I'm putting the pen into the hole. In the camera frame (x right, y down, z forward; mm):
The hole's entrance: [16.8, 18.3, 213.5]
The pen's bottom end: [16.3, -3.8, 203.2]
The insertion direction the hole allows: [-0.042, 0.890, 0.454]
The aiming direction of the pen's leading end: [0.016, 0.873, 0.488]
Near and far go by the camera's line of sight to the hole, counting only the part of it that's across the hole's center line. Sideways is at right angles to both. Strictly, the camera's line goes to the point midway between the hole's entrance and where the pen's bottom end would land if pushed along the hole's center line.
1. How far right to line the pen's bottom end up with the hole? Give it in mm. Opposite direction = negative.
1.7
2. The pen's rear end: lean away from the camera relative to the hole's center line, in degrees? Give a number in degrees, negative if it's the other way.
-3
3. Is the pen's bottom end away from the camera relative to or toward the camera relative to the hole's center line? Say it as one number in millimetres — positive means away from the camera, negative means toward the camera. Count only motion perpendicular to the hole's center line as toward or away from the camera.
0.7
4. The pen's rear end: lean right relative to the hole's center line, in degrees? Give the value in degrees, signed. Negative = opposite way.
-3
